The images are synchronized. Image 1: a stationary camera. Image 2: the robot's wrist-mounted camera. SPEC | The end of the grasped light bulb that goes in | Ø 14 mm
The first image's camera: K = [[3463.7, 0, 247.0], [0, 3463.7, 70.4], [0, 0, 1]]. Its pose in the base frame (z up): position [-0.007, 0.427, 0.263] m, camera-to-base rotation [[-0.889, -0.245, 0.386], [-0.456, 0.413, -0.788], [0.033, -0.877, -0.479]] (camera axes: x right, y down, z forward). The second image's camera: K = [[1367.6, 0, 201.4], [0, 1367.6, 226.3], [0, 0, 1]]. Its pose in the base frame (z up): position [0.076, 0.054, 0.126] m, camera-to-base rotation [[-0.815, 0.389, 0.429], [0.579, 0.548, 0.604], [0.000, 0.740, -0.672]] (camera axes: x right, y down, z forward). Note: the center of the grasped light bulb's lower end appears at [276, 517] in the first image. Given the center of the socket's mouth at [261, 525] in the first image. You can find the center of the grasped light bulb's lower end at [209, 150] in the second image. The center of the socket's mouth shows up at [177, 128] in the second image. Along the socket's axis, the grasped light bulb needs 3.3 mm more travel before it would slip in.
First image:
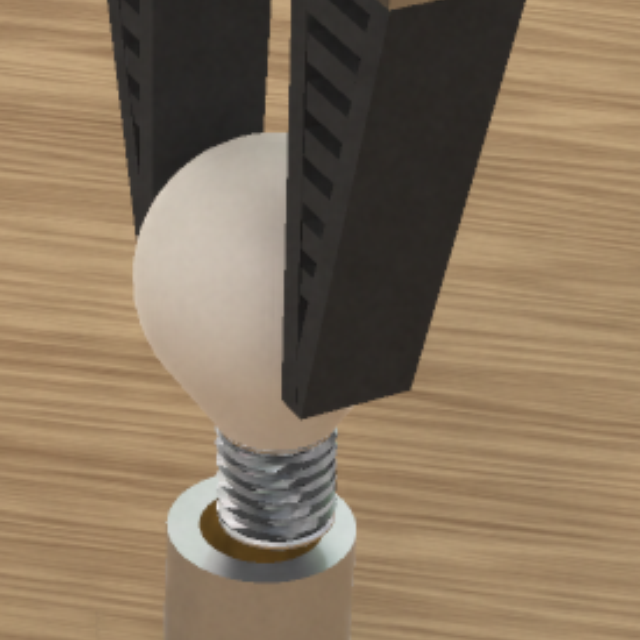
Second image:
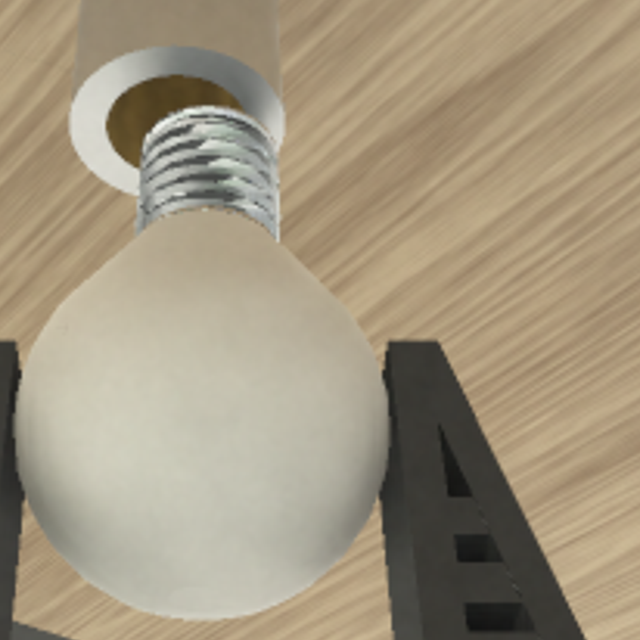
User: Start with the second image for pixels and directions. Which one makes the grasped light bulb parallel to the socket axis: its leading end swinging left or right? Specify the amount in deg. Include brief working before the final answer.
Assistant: Leading end at [209, 150]
30 mm back along its center line: [202, 403]
If it were straight, that would be at [211, 397]
The difference has a component of 8.5 px left
At about 11.66 px/mm, that's 8.5 / 11.66 = 0.7 mm
Its tail end leans asin(0.7 / 30) = 1° that way, so its leading end points right
Answer: left, 1°
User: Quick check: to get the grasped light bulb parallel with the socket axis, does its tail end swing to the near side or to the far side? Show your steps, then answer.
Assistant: If it were straight, the grasped light bulb would be seen about 45° from end-on
It's seen about 46° from end-on
Its tail end leans 46 - 45 = 1° to the far side, so its leading end points to the near side
Answer: near side
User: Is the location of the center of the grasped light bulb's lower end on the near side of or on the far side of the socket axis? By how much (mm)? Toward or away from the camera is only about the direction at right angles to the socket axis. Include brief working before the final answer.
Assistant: The second image: leading end at [209, 150], socket at [177, 128]
The first image: leading end at [276, 517], socket at [261, 525]
Let g be the gap along the axis, d the offset away from the second image's camera, and s the offset to the right in the second image
s ≈ 3.3 mm
In the second image it looks 2.2 mm out along the axis: 0.69 g + 0.72 d - 0.01 s = 2.2
In the first image it looks 1.0 mm out along the axis: 0.81 g - 0.28 d - 0.52 s = 1.0
Solving: g = 3.3 mm, d = -0.1 mm
Answer: near side, 0.1 mm
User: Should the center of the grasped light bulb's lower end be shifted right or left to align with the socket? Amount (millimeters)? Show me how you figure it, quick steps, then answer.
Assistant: Leading end at [209, 150], socket at [177, 128]
Gap along the axis ≈ 3.3 mm
Pushed straight in, it lands at [209, 128]
Its miss has a component of 32.7 px right
Scale that way ≈ 9.81 px/mm
Offset = 32.7 / 9.81 = 3.3 mm
Answer: left, 3.3 mm
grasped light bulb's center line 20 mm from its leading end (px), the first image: [276, 370]
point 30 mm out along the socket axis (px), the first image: [271, 306]
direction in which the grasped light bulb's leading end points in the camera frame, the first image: [0.00, 0.88, 0.47]
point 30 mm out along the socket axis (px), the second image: [172, 366]
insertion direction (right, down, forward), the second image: [0.00, -0.74, 0.67]
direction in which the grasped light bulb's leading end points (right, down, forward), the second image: [0.02, -0.76, 0.65]
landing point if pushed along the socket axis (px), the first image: [275, 540]
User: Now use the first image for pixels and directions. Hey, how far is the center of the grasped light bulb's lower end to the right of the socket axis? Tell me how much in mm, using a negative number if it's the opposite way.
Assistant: 1.7
